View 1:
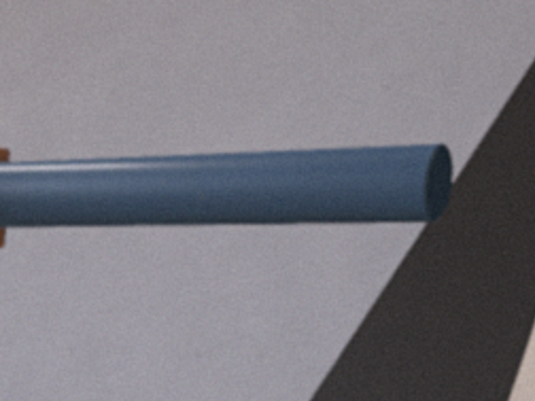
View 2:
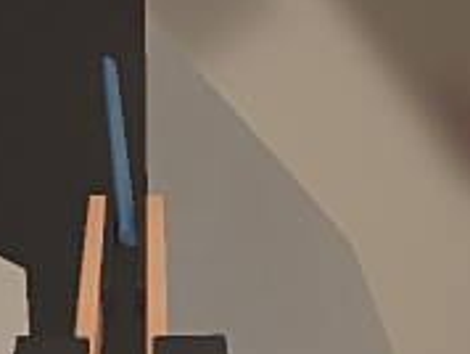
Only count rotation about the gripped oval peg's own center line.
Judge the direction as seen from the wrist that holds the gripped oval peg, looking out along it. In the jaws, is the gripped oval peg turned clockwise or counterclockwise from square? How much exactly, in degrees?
Counterclockwise, 20°
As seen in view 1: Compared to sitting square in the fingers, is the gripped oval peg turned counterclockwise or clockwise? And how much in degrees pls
Clockwise, 20°
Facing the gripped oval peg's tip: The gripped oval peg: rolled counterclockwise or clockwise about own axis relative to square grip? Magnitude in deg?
Clockwise, 20°
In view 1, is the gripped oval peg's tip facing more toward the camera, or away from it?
Toward
